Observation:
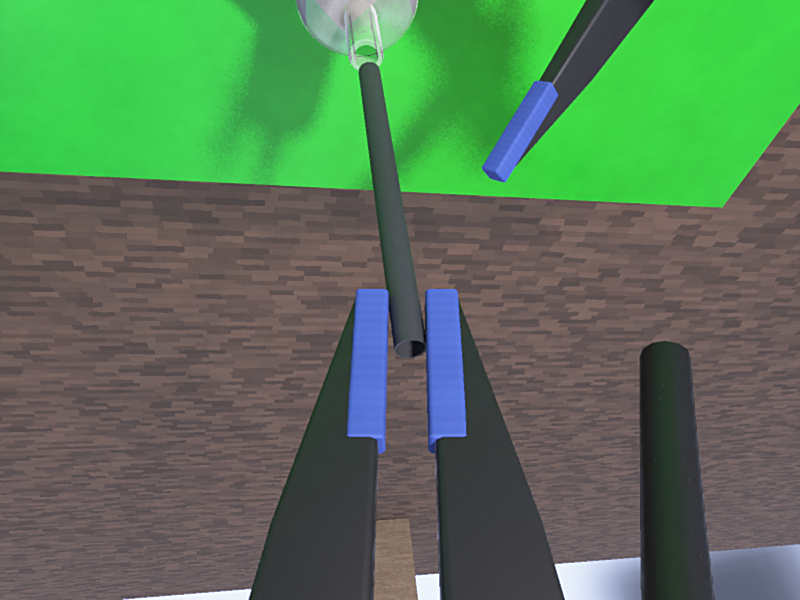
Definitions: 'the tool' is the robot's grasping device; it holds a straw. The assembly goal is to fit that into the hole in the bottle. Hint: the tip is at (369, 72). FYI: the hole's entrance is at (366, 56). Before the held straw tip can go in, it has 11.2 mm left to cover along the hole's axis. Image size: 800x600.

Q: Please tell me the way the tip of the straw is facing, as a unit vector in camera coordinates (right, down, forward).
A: [-0.12, -0.78, 0.62]
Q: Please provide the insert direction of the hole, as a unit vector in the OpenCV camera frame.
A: [-0.12, -0.77, 0.62]
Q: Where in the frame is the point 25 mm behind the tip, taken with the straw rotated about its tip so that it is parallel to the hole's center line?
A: (375, 112)
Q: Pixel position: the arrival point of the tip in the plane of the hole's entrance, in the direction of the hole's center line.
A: (366, 55)
